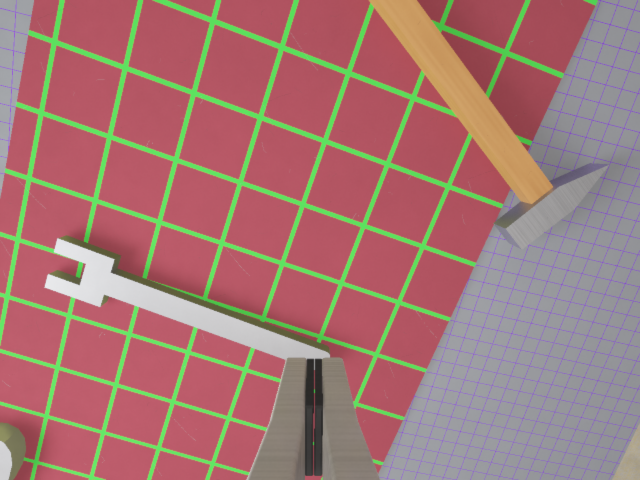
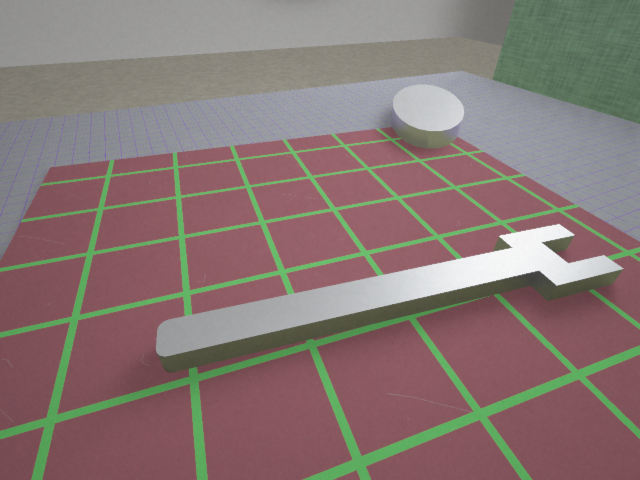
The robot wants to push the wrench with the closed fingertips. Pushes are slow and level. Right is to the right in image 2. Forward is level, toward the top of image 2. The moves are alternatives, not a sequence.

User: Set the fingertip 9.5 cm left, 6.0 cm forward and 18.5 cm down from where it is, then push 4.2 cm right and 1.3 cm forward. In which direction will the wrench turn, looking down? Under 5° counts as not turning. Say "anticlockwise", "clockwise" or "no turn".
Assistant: no turn

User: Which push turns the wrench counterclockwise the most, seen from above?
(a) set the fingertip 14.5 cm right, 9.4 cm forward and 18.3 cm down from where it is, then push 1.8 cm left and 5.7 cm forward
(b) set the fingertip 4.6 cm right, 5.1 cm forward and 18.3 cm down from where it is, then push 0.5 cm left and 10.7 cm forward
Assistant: (a)

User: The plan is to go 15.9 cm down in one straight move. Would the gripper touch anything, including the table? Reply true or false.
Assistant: false
